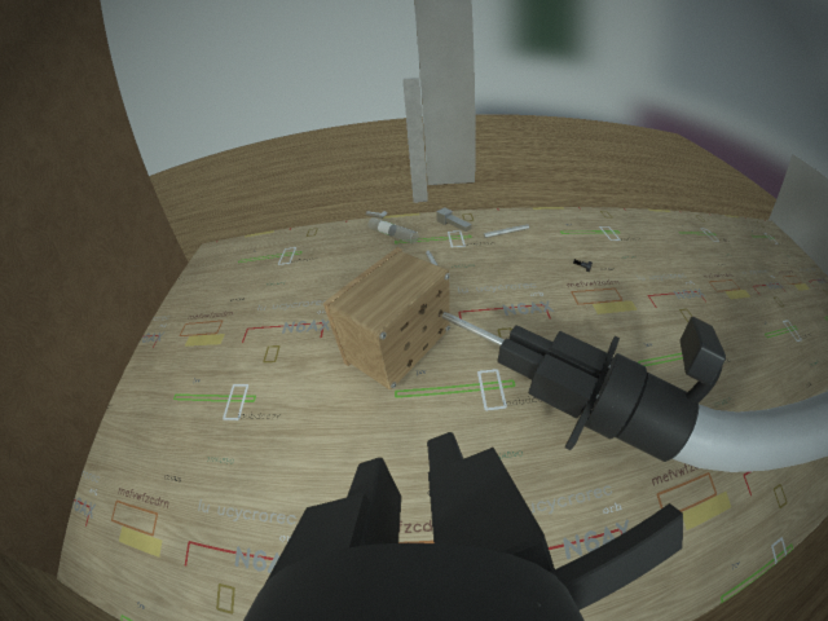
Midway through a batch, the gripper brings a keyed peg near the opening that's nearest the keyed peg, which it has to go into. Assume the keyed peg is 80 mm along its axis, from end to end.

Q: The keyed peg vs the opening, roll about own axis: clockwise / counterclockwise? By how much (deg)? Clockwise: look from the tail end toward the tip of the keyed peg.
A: Can't tell exactly from this view: probably between 19° clockwise and 53° counterclockwise. I'd look again from closer, or from another side.
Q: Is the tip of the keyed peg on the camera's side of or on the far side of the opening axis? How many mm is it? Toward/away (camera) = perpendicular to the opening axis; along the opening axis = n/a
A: Unclear from this view: somewhere between 3 mm to the camera's side and 10 mm to the far side. A closer look or another angle would help.
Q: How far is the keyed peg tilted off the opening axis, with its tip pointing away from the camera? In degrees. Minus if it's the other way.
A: 0
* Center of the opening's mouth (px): (440, 313)
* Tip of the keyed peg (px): (443, 315)
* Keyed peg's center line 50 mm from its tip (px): (487, 336)
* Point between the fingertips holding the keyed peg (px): (506, 343)
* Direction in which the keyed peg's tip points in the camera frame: [-0.78, -0.39, 0.49]
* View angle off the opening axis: 65°
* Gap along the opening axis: 4 mm
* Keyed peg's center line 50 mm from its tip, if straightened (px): (487, 336)
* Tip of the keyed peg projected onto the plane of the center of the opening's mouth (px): (440, 313)
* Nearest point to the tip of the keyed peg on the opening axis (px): (443, 314)
